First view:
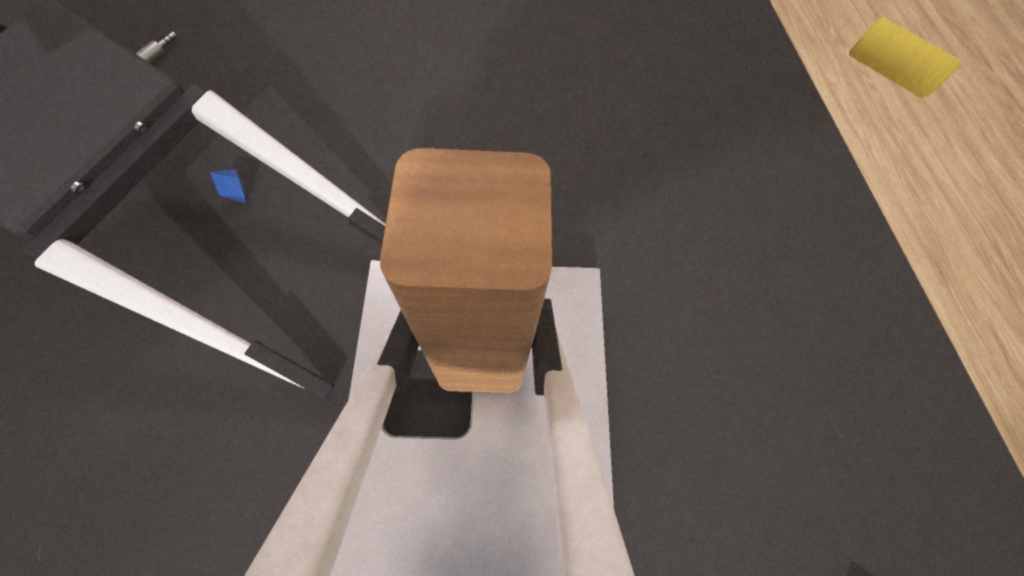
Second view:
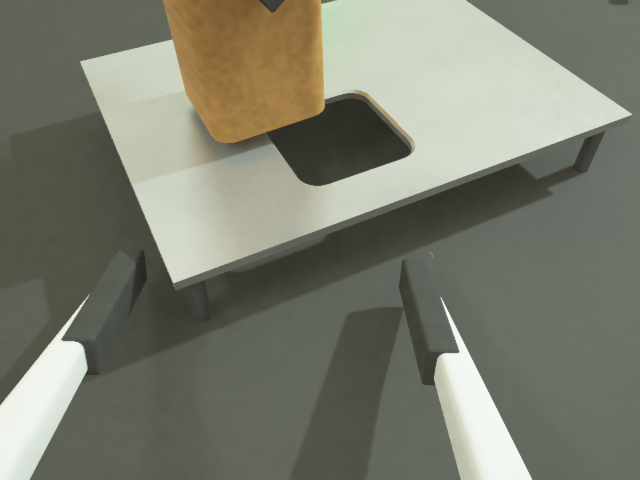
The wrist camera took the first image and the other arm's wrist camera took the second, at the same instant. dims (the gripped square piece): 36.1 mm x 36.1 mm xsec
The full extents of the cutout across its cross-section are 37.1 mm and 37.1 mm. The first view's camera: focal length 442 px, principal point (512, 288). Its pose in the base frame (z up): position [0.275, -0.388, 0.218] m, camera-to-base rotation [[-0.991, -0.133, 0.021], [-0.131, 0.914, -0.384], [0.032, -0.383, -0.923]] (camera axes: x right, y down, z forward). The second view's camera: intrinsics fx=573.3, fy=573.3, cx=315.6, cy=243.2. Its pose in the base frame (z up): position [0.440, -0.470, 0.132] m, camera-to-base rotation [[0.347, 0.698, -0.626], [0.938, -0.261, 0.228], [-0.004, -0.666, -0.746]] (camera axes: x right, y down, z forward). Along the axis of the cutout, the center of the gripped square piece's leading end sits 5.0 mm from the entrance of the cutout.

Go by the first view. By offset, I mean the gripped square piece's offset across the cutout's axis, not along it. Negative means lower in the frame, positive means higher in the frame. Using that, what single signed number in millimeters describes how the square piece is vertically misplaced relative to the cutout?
+17 mm
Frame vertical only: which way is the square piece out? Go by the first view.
Toward the top
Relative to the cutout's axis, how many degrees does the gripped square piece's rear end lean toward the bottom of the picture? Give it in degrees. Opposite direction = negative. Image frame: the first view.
-2
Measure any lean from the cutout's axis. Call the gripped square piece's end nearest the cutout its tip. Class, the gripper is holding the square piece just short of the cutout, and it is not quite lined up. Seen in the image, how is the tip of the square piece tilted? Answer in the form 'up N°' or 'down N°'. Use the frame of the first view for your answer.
down 2°
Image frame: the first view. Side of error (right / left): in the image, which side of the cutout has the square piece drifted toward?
Right
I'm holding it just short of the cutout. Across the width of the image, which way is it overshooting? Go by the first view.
To the right.
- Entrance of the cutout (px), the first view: (429, 391)
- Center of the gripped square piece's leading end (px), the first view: (481, 350)
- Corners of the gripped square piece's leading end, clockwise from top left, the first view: (443, 310), (523, 313), (522, 393), (436, 390)
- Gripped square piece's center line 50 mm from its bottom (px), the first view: (478, 307)
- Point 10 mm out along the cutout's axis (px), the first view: (425, 387)
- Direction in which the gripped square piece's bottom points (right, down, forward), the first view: [-0.04, 0.42, 0.91]
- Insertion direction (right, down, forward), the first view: [-0.03, 0.38, 0.92]
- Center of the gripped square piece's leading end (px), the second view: (253, 97)
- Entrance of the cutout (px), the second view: (335, 133)
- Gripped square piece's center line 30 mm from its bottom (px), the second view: (240, 3)
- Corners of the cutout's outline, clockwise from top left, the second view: (255, 117), (358, 87), (420, 150), (307, 189)
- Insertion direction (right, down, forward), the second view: [0.00, 0.67, 0.75]
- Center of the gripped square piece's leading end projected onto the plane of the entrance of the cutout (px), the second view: (254, 110)
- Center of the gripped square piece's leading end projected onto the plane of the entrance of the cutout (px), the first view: (482, 353)
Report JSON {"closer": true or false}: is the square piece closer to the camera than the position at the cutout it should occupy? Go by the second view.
{"closer": false}
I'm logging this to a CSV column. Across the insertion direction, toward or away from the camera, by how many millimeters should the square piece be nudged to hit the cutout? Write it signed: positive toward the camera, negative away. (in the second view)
13
